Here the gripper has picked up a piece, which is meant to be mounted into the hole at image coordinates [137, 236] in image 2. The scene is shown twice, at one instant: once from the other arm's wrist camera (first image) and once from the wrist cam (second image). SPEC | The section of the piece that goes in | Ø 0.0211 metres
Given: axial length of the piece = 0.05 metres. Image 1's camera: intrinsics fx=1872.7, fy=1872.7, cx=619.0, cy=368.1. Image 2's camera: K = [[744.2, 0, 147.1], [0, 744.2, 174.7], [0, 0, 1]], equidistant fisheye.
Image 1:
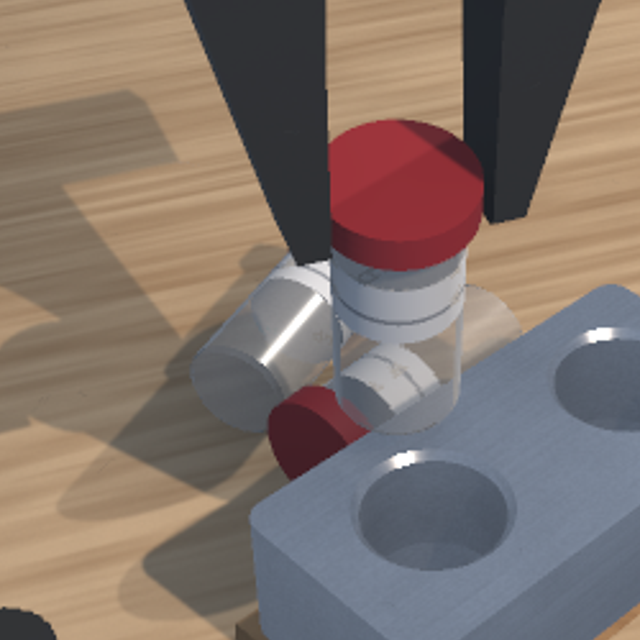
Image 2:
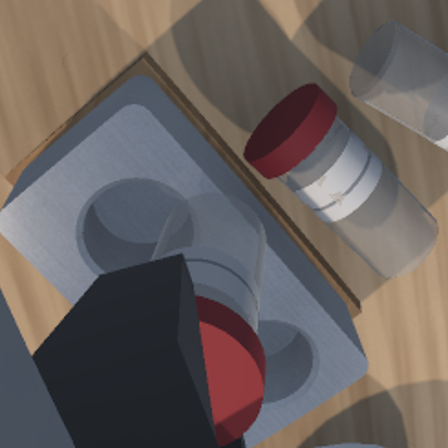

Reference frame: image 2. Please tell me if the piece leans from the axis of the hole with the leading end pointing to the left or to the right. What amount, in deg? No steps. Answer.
Right, 8.7 degrees
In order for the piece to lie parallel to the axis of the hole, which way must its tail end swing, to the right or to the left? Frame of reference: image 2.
Right
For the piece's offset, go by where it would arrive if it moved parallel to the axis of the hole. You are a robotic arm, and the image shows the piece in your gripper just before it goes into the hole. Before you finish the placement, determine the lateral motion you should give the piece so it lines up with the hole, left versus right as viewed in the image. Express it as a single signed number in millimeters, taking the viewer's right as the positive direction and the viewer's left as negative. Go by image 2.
-16.4 mm
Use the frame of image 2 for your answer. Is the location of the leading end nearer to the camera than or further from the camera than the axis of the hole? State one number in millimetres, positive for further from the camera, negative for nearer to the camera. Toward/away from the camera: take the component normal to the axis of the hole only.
-5.4
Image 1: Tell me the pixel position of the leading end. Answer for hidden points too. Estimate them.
(397, 388)
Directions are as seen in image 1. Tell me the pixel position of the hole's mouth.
(433, 508)
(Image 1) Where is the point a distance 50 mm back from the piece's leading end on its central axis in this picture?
(398, 180)
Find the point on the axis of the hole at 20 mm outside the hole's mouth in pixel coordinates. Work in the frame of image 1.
(433, 422)
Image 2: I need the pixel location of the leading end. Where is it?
(215, 238)
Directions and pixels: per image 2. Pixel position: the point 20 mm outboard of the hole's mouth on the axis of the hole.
(132, 279)
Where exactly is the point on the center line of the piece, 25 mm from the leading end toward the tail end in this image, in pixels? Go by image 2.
(199, 301)
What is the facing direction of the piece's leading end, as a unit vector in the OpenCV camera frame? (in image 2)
[0.19, -0.36, 0.91]
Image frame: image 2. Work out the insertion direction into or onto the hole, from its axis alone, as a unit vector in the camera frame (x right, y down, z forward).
[0.04, -0.35, 0.94]
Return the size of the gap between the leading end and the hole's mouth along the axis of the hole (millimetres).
12.2 mm
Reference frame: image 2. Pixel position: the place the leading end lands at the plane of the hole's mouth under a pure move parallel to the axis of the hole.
(212, 214)
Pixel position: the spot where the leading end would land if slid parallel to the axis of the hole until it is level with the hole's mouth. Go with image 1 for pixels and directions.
(398, 439)
